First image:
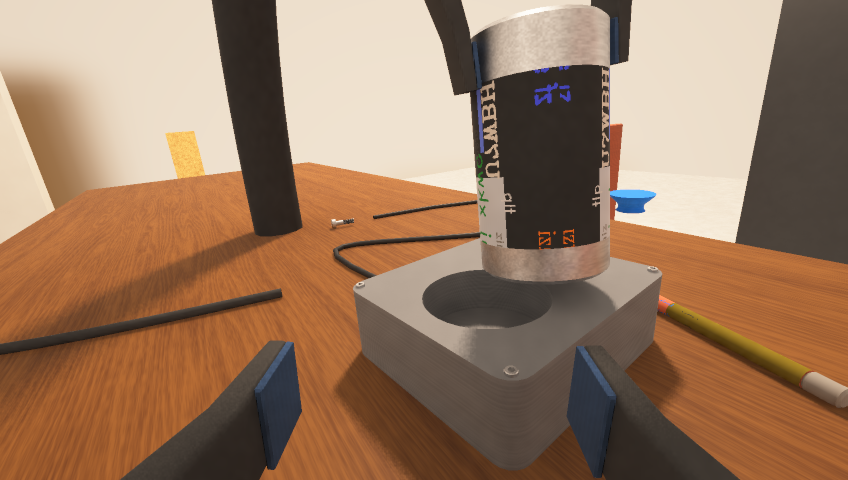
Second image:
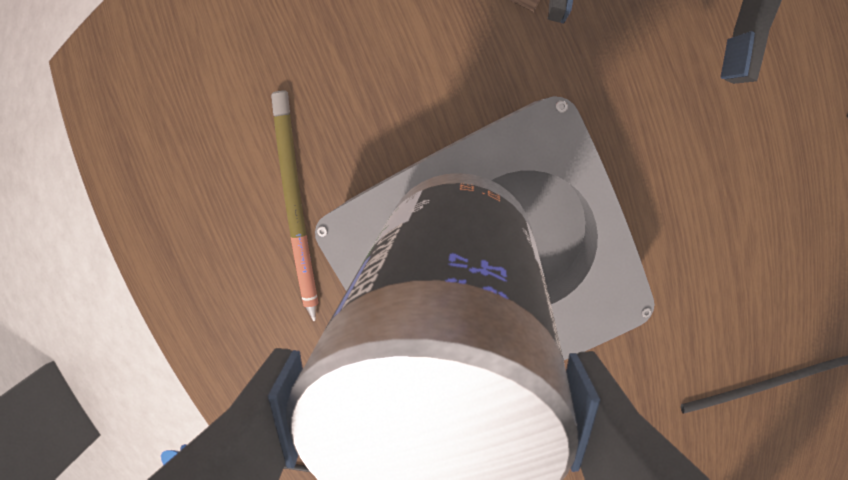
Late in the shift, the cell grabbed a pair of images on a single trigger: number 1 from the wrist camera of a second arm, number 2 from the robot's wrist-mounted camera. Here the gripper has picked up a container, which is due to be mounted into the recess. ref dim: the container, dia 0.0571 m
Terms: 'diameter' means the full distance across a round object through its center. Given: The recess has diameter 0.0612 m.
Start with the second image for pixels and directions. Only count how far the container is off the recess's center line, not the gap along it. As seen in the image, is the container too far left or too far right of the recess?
Too far left

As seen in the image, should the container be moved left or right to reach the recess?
Right

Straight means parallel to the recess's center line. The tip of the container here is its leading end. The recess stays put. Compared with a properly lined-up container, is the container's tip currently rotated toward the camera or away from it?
The tip is rotated 6.9° toward the camera.

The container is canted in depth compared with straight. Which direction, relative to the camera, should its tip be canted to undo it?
Away from the camera

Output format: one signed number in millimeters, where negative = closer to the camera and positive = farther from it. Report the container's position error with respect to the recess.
-6.0

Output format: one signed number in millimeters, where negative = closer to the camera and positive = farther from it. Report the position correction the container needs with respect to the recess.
6.0

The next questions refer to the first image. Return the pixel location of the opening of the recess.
(485,294)

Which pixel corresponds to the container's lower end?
(543,266)

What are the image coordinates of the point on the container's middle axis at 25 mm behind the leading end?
(541,214)

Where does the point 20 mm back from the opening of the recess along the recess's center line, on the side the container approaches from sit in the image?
(484,255)

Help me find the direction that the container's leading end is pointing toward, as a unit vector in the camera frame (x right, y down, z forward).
[0.10, 0.98, 0.20]

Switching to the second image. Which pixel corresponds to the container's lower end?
(459,242)

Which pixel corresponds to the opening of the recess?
(527,243)

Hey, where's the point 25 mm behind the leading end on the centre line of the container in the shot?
(455,272)

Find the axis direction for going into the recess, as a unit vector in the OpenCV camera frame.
[0.13, -0.28, 0.95]

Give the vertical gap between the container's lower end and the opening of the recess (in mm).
11.6

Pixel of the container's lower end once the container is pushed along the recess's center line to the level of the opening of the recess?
(460,234)

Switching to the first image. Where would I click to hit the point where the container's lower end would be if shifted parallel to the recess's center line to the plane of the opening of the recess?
(542,288)
